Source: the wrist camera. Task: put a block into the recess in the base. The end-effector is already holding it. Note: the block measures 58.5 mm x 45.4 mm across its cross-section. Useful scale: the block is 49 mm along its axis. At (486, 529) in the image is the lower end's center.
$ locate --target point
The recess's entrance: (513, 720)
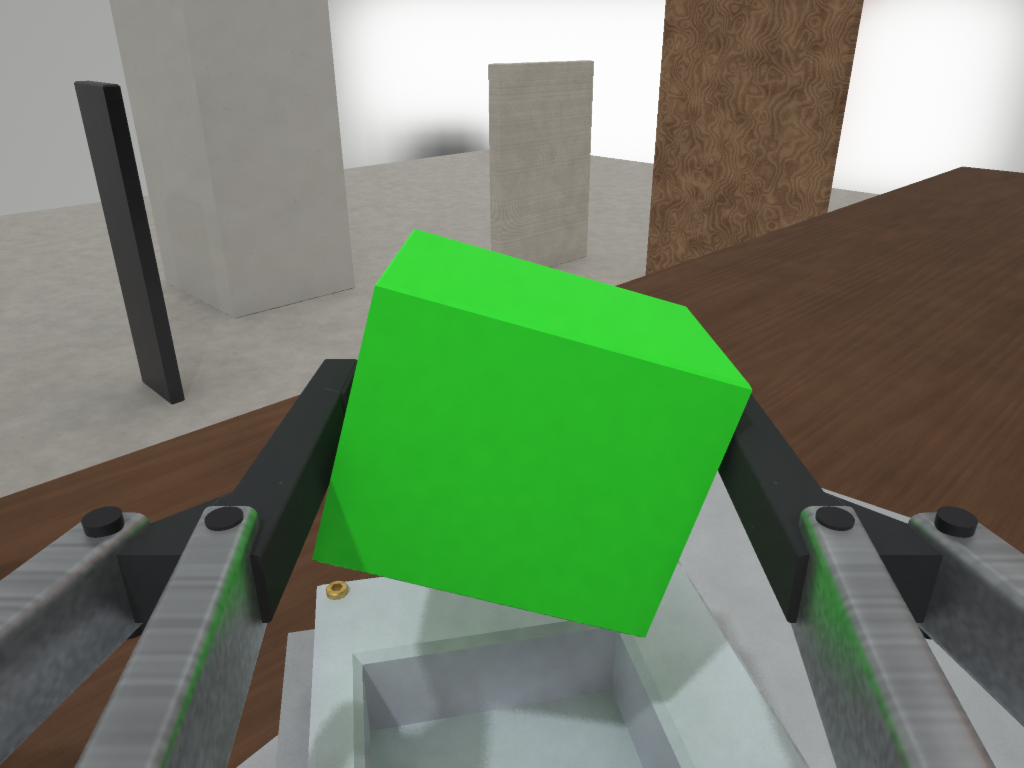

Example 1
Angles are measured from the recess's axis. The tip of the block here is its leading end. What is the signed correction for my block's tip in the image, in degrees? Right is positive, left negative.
16.4°
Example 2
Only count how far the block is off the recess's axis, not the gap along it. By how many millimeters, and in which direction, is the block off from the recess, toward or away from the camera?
9.8 mm away from the camera
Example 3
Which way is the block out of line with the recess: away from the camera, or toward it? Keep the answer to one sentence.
It is out of line away from the camera.
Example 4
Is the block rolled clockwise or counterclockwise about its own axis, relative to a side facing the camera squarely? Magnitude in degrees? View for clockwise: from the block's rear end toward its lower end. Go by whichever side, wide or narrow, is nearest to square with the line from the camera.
Counterclockwise, 7.9°
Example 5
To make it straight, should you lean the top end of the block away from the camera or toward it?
toward
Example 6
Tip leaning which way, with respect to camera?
Toward the camera.
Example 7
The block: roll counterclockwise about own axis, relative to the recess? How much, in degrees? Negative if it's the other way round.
-11.8
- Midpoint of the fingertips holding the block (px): (525, 383)
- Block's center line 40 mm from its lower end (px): (545, 345)
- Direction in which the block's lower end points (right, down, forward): [-0.28, 0.90, 0.34]
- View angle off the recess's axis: 40.9°
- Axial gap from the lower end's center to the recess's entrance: 41.5 mm
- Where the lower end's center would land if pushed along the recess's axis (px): (489, 684)
